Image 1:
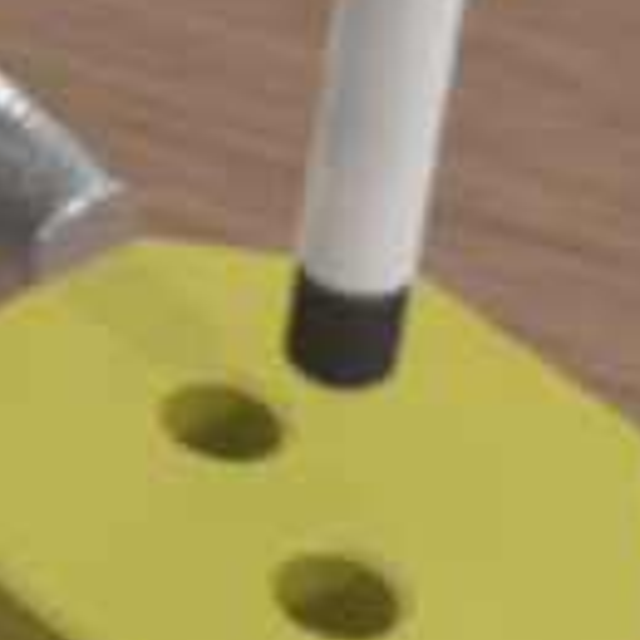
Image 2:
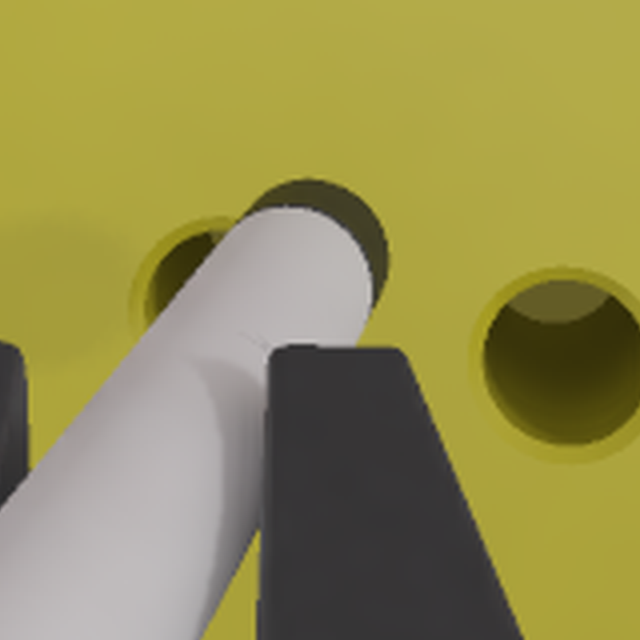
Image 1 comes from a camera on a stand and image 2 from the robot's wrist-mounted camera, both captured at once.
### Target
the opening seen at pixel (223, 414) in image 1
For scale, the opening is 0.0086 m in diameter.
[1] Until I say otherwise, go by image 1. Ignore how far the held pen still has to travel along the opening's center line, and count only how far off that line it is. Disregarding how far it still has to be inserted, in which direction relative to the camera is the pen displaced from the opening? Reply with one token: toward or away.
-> toward
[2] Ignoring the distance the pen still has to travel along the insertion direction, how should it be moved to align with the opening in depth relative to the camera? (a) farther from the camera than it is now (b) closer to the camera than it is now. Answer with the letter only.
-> a
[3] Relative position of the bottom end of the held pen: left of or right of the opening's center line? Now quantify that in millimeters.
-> right, 7 mm
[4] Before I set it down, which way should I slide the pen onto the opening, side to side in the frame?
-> Left
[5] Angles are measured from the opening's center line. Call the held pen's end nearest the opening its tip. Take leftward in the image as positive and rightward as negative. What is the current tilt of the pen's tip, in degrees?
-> -5°
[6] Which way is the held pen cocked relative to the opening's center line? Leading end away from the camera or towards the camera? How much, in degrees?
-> towards, 1°
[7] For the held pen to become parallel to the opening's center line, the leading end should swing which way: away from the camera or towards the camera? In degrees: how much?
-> away, 1°
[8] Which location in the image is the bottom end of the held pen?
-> (338, 366)
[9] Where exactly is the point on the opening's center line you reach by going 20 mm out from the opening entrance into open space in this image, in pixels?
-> (280, 189)
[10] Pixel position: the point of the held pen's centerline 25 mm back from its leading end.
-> (388, 61)
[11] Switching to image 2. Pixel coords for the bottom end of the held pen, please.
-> (313, 253)
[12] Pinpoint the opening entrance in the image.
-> (224, 314)
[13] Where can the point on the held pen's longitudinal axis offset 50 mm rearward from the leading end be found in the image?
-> (133, 524)
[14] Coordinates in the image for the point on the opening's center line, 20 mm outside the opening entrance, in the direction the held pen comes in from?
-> (189, 386)
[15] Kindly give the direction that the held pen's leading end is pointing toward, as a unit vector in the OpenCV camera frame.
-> [0.21, -0.01, 0.98]
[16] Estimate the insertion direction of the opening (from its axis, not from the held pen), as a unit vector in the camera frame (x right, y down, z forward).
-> [0.14, 0.03, 0.99]
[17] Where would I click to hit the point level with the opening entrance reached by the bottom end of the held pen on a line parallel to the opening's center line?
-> (321, 231)
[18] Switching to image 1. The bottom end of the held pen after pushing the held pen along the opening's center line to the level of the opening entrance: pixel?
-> (315, 448)
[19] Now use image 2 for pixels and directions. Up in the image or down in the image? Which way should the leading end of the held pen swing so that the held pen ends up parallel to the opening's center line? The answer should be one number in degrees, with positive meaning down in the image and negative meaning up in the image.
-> 2
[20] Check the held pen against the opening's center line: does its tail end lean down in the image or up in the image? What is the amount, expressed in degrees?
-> down, 2°
